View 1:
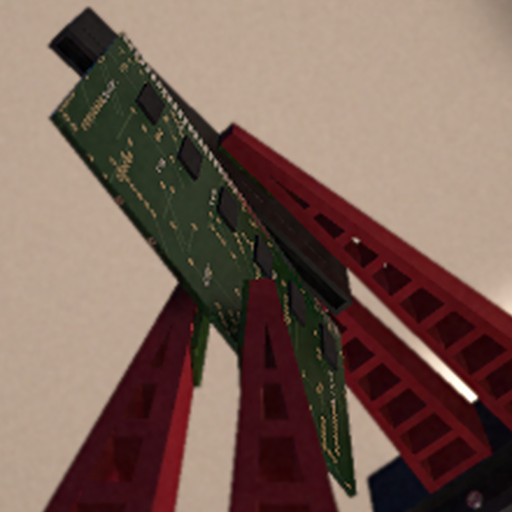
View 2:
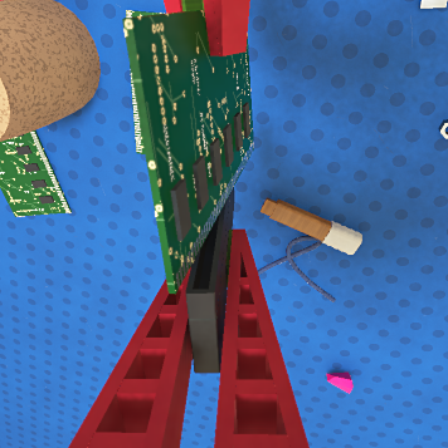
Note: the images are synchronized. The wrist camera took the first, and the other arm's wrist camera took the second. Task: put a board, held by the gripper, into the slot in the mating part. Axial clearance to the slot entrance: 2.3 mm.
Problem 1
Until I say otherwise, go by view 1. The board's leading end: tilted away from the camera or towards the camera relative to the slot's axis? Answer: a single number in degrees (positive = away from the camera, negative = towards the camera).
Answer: -1.4

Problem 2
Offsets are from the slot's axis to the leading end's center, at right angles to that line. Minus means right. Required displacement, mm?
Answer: 6.7 mm

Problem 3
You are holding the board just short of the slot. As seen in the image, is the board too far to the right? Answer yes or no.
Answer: Yes

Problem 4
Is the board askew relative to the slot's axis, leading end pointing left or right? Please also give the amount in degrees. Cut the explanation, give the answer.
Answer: right, 1.3 deg

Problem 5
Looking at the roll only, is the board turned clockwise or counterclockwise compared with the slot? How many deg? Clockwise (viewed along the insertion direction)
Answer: clockwise, 10.6 deg

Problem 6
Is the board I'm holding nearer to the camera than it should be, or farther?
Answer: It's farther than it should be.

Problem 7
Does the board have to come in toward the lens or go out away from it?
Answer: in

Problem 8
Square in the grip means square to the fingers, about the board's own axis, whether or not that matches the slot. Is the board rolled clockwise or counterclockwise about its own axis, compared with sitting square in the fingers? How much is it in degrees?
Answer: counterclockwise, 31.1 deg
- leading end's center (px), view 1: (238, 195)
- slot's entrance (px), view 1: (211, 182)
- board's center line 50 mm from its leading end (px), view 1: (221, 317)
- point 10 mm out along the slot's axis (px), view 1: (208, 200)
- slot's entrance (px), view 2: (216, 197)
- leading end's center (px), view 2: (225, 198)
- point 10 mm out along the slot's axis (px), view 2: (214, 168)
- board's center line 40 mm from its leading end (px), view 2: (212, 63)
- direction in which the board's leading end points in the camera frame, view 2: [0.08, 0.91, 0.40]
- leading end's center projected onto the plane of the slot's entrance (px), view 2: (225, 205)
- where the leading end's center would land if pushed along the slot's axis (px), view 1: (238, 191)
